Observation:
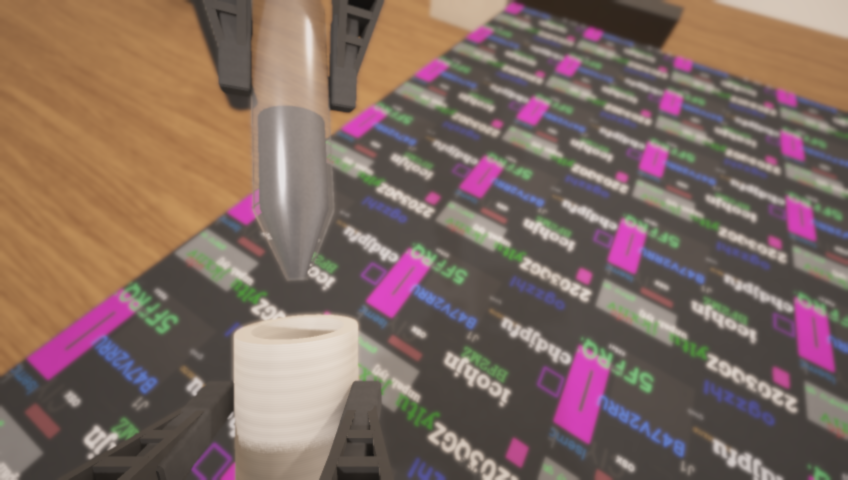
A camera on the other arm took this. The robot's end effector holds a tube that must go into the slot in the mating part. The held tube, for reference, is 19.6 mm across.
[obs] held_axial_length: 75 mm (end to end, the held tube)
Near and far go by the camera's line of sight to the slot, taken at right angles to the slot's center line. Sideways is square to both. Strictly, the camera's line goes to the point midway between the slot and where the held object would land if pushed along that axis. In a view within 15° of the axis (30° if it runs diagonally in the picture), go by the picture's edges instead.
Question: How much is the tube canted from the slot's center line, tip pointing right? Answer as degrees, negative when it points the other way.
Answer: 1

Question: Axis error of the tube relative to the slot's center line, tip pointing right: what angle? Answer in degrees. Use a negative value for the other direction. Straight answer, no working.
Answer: 1

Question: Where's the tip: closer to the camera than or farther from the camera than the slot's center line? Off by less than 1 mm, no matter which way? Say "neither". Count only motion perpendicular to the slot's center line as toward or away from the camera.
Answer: Farther

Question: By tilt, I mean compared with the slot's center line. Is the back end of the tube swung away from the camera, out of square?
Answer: Yes

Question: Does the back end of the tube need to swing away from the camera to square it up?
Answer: No

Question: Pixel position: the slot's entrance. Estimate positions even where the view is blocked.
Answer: (299, 327)

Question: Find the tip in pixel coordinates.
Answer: (297, 280)

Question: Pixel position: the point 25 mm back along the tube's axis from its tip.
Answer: (294, 183)

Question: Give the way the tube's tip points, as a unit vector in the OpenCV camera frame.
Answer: [0.08, 0.99, -0.12]

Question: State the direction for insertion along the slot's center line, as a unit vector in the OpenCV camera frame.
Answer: [0.01, 1.00, 0.00]

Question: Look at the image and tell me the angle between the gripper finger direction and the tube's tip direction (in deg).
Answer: 15

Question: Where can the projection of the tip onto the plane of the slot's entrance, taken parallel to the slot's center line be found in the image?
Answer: (297, 325)

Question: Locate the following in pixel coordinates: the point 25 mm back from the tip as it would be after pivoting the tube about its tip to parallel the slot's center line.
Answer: (296, 180)

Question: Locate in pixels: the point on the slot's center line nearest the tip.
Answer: (299, 281)
